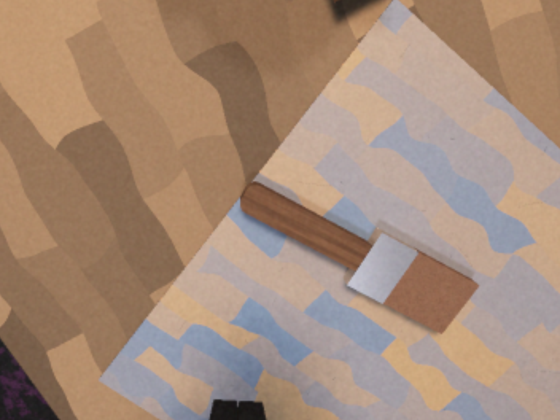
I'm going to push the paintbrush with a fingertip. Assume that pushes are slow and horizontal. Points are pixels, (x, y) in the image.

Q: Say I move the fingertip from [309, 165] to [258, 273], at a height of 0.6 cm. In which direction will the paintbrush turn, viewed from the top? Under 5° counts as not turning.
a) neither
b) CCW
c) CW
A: b
